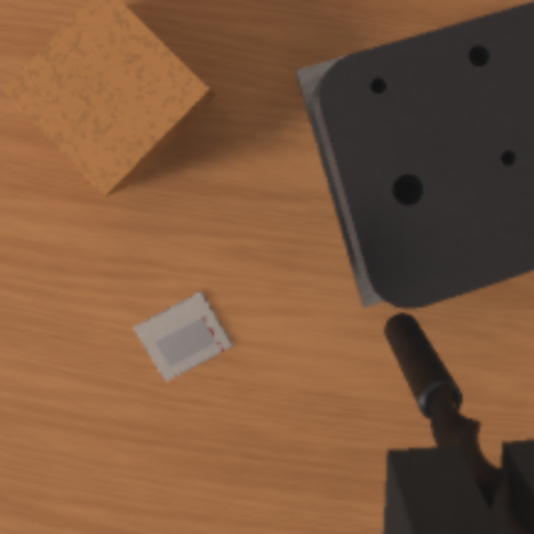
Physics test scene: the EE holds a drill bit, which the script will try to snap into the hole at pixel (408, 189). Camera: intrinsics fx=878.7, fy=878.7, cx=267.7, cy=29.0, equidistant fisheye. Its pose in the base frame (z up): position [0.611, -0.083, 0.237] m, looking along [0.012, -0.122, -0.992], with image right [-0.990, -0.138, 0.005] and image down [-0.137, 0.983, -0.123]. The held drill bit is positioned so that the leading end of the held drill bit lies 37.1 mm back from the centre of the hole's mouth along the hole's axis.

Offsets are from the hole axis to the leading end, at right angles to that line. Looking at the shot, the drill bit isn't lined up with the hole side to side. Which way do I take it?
Right
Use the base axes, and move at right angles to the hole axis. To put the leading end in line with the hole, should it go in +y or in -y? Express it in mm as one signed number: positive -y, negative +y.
25.8
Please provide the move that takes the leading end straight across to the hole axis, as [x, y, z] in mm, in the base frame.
[-3.7, -25.8, 0.0]
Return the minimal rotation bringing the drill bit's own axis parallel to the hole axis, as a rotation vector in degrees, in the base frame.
[4, 1, 0]
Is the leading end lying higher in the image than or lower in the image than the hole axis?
Lower
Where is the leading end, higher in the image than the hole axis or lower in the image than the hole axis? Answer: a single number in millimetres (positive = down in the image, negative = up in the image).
25.0
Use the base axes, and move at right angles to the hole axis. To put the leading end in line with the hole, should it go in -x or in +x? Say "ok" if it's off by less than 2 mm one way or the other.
-x
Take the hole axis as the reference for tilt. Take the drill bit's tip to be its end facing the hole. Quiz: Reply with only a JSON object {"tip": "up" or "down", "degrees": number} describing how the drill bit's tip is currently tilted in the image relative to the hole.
{"tip": "up", "degrees": 4.4}
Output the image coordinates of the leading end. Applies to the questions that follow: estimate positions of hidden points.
(401, 328)
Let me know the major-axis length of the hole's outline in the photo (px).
31 px
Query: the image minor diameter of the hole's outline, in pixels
31 px
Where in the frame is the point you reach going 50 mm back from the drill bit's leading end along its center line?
(455, 428)
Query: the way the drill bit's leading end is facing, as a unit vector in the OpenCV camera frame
[-0.01, 0.05, 1.00]
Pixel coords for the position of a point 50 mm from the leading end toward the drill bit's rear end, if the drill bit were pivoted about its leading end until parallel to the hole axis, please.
(455, 402)
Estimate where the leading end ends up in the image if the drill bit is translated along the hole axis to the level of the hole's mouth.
(376, 295)
